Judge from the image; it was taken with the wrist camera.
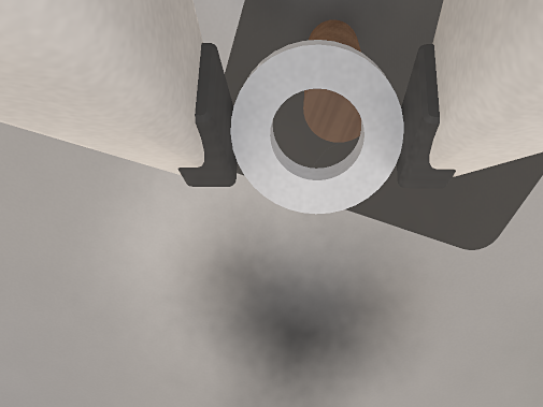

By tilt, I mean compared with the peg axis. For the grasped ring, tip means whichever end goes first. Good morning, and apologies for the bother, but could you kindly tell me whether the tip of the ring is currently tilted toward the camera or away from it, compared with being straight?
Away
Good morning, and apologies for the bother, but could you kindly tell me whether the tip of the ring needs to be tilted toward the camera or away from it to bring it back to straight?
Toward
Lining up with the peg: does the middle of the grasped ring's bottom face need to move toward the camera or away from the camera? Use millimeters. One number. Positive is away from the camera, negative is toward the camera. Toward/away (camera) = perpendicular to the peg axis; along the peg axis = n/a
2.1
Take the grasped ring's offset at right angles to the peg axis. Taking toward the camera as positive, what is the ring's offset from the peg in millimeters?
2.1 mm
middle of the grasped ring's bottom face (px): (317, 126)
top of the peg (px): (339, 108)
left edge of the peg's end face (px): (303, 110)
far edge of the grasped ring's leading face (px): (322, 200)
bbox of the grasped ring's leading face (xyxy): [236, 39, 398, 200]
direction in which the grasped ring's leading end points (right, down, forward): [0.00, -0.50, 0.87]
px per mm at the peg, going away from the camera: 6.5
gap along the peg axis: 12.2 mm
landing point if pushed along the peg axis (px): (317, 96)
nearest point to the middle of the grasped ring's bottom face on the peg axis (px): (342, 140)
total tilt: 5°
